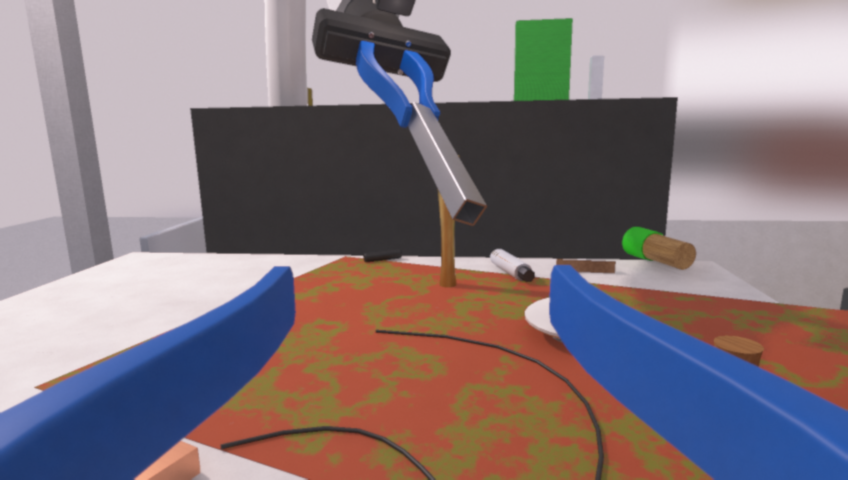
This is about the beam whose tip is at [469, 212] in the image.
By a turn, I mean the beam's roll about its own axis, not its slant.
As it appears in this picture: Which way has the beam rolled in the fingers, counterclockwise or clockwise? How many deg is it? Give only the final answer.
12° clockwise
